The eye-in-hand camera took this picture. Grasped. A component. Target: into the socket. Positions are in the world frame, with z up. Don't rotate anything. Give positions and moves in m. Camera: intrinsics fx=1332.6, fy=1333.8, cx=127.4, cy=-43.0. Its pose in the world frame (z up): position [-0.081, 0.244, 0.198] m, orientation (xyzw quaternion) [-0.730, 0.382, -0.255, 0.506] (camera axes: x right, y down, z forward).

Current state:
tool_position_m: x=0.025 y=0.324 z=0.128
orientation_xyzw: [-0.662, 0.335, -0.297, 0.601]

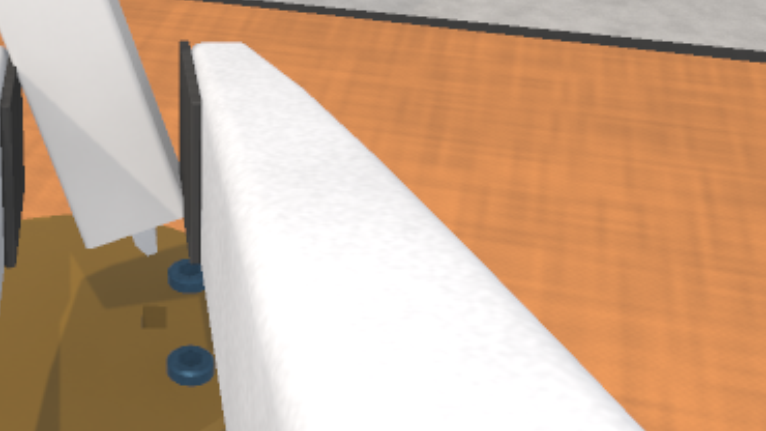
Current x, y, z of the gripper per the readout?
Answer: x=0.025 y=0.324 z=0.128

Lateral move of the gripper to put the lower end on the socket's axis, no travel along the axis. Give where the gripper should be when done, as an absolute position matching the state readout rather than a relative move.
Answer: x=0.023 y=0.323 z=0.128

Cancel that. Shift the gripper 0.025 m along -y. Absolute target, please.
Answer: x=0.025 y=0.299 z=0.128
